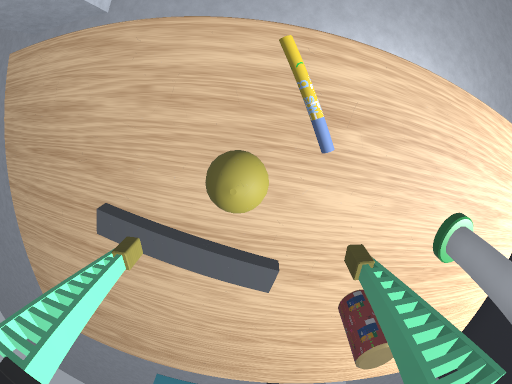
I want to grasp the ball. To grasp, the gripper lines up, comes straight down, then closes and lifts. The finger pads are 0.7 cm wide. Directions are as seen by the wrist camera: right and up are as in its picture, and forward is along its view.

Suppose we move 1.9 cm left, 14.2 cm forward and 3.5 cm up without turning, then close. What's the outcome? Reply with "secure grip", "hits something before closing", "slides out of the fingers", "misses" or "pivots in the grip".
secure grip

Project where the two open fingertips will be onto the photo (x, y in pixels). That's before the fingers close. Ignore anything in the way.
[186, 185] and [279, 186]
